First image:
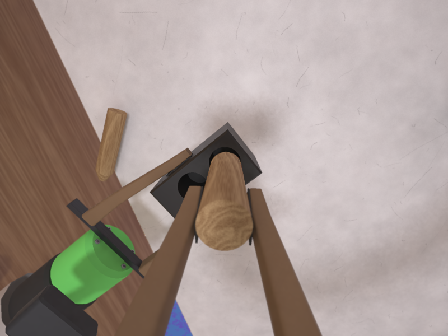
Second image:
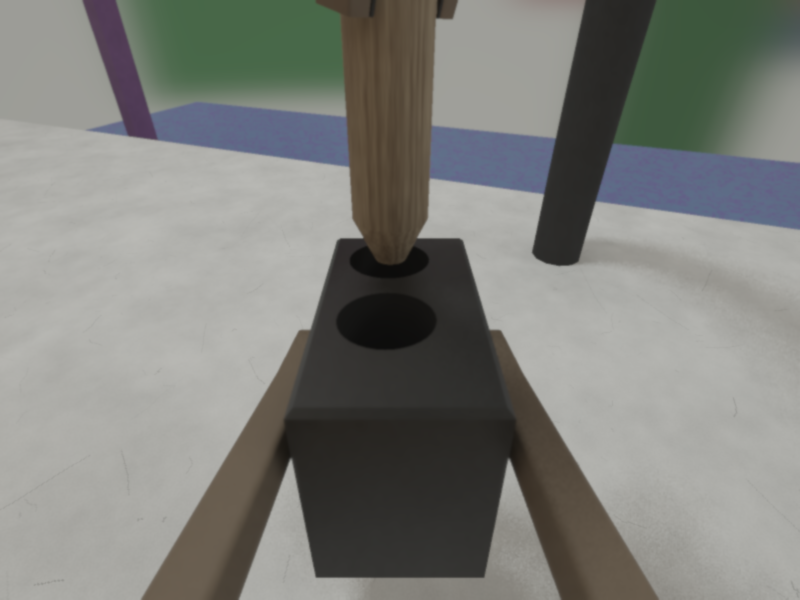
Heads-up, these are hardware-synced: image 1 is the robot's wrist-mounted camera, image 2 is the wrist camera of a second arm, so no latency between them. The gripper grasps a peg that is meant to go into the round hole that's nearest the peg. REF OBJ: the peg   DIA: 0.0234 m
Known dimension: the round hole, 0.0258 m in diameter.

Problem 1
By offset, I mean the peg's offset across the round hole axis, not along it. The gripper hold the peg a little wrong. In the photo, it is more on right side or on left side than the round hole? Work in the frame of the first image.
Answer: Right side
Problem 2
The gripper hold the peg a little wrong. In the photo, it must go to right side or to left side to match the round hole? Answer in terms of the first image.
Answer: Left side
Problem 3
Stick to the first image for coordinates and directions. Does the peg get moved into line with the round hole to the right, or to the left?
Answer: left
